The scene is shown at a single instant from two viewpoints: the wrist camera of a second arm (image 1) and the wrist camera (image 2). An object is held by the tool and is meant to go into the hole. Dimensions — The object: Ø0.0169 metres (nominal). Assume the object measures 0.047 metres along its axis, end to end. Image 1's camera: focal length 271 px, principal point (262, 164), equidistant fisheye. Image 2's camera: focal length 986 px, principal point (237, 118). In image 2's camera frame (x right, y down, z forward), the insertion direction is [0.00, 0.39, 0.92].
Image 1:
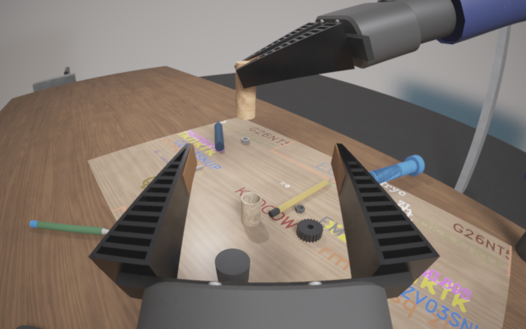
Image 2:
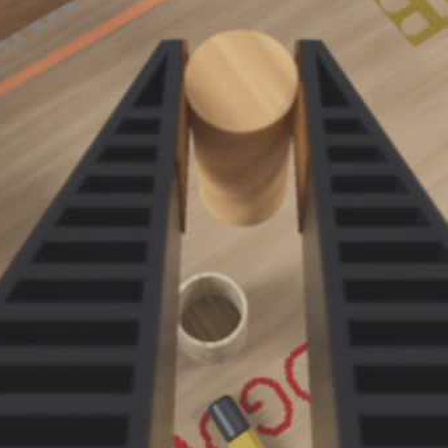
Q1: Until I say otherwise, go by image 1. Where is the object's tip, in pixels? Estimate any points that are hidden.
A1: (245, 116)

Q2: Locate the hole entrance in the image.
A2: (251, 198)

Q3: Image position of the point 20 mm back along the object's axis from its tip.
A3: (245, 93)

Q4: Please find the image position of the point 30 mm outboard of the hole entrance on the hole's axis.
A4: (252, 171)

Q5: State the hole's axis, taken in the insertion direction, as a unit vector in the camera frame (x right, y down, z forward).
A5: [-0.05, 0.87, 0.48]

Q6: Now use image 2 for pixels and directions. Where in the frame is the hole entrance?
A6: (209, 308)

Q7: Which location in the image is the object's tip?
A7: (243, 185)

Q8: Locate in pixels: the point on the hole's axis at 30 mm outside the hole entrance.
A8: (206, 282)

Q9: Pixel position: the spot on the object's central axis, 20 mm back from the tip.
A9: (242, 146)

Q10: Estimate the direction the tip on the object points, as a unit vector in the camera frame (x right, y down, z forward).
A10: [0.01, 0.40, 0.92]

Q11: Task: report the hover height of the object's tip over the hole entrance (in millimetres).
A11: 80.2

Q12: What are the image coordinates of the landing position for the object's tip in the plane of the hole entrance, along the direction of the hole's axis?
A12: (241, 283)

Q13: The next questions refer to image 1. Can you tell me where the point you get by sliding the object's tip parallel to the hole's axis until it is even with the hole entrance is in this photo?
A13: (243, 193)

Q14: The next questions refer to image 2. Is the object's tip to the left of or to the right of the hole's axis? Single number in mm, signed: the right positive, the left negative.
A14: 8.4

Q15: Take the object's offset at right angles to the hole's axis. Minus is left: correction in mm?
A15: -8.4 mm

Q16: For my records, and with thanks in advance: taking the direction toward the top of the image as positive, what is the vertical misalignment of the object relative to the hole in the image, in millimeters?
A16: +6.8 mm

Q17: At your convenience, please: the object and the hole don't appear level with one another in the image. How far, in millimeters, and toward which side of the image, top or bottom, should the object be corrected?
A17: Toward the bottom, 6.8 mm

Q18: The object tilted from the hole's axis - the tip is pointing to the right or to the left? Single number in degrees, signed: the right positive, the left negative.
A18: 0.7
